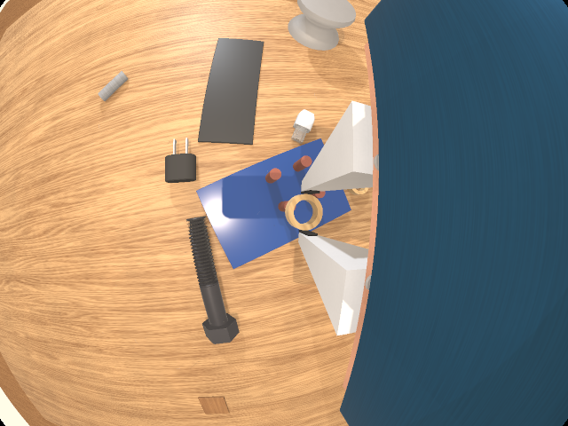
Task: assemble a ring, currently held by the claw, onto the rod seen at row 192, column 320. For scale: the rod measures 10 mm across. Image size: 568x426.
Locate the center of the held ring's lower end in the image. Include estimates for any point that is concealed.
[301, 211]
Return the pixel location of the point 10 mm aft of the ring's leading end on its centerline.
[305, 212]
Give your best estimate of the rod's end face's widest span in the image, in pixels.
11 px
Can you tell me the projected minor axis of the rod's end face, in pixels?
10 px
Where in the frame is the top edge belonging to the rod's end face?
[319, 186]
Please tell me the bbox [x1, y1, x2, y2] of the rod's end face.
[314, 186, 325, 198]
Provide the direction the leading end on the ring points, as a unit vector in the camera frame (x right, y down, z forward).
[-0.22, -0.04, 0.98]
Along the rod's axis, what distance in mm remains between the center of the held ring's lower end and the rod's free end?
22.9 mm
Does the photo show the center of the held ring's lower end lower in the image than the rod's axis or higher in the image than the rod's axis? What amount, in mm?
lower, 14.5 mm
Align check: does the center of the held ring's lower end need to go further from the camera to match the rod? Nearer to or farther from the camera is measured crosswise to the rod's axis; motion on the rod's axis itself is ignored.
yes
